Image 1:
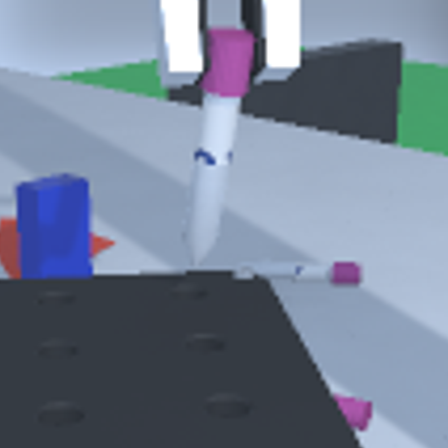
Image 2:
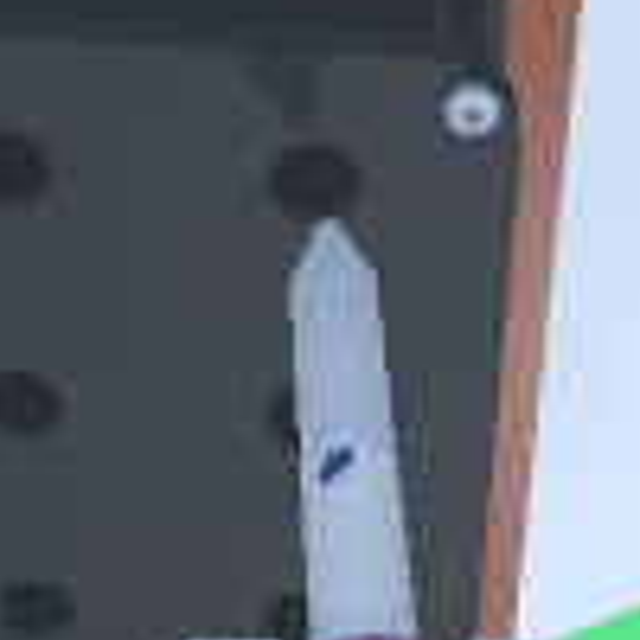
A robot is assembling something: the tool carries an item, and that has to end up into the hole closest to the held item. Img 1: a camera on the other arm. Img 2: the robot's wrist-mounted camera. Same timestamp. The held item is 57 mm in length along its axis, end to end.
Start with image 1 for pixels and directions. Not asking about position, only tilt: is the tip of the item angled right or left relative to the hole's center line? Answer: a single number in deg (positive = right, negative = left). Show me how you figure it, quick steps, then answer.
Tip at [194, 265]
50 mm back along its center line: [227, 64]
If it were straight, that would be at [196, 55]
The difference has a component of 31.3 px right
At about 4.52 px/mm, that's 31.3 / 4.52 = 6.9 mm
Its rear end leans asin(6.9 / 50) = 8° that way, so its tip points left
Answer: -8
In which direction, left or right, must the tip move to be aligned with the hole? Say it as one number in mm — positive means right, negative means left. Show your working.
Tip at [194, 265], hole at [187, 292]
Gap along the axis ≈ 6.9 mm
Pushed straight in, it lands at [194, 292]
Its miss has a component of 7.0 px right
Scale that way ≈ 4.09 px/mm
Offset = 7.0 / 4.09 = 1.7 mm
Answer: -1.7
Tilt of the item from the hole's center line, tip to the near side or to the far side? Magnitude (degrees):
8° to the far side
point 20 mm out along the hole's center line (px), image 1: [187, 213]
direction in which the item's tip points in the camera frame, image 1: [-0.09, 0.84, 0.54]
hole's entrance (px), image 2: [314, 183]
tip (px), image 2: [328, 226]
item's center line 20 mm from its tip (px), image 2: [342, 398]
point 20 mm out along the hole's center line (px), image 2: [302, 318]
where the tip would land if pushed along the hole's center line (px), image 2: [331, 183]
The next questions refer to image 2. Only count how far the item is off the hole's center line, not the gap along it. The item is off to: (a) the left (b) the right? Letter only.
b
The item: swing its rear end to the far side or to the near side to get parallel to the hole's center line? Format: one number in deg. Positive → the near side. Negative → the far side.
9
